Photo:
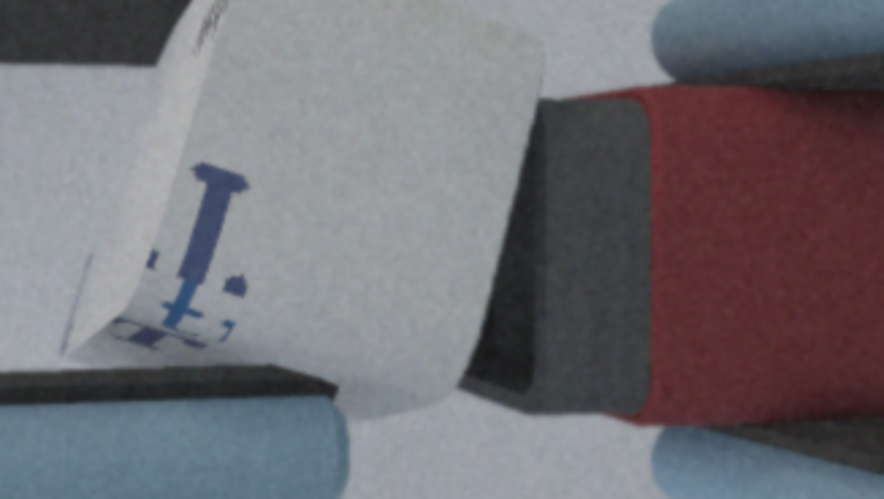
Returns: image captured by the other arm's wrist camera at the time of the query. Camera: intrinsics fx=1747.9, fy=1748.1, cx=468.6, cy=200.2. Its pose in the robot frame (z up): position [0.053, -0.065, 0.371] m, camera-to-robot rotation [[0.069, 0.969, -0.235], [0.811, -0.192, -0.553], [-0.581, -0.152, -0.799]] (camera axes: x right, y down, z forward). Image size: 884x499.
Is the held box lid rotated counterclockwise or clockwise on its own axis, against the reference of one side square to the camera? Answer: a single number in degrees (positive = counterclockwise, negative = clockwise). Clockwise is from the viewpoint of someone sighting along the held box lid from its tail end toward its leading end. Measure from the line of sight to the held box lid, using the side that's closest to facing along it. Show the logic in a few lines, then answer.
Across its leading end, its midline runs from [369, 422] to [455, 92]
Square to the camera, that would run from [358, 419] to [468, 87]
So it's rolled about 14° counterclockwise
=> 14

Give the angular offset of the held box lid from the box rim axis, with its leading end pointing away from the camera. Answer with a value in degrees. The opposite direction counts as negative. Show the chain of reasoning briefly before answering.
If it were straight, the held box lid would be seen about 75° from end-on
It's seen about 75° from end-on
Its tail end leans 75 - 75 = 0°
=> 0

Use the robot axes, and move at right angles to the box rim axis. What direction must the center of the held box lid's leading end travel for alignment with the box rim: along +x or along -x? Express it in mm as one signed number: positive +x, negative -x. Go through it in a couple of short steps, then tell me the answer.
Move down in the image ≈ -0.1 mm, along [0.98, -0.17, -0.13]
Move farther from the camera ≈ 3.6 mm, along [-0.22, -0.76, -0.61]
x: -0.1 × 0.98 + 3.6 × -0.22 = -0.9 mm
=> -0.9

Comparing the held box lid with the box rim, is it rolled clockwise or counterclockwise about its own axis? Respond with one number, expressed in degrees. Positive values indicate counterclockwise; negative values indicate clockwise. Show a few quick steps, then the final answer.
Across its leading end, its midline runs from [369, 422] to [455, 92]
Matched to the box rim, that would run from [360, 421] to [465, 87]
So it's rolled about 11° counterclockwise
=> 11

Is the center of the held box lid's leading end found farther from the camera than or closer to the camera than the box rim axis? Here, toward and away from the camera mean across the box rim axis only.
closer

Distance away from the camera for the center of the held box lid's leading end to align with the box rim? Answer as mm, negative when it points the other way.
3.6

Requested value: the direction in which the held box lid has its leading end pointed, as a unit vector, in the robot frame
[0.30, 0.53, -0.79]

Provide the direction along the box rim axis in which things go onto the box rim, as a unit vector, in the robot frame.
[0.00, 0.62, -0.78]

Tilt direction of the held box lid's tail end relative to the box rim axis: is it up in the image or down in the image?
up

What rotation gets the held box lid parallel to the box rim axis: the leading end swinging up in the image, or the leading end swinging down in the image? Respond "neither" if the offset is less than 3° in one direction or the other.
up

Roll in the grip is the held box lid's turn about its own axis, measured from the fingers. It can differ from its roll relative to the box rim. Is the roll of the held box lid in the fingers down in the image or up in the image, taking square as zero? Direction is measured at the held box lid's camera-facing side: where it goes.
down

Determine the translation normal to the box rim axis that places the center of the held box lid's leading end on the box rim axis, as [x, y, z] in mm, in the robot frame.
[-0.9, -2.8, -2.2]
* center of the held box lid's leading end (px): [413, 252]
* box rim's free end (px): [467, 251]
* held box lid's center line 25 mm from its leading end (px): [167, 171]
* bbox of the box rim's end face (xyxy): [407, 95, 545, 422]
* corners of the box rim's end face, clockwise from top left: [407, 119], [545, 95], [545, 422], [407, 370]
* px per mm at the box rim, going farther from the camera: 2.8
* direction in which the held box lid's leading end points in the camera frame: [0.91, 0.31, 0.27]
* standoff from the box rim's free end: 6.5 mm
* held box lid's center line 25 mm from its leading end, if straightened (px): [153, 255]
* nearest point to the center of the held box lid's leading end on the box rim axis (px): [404, 251]
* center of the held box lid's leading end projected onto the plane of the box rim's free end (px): [477, 252]
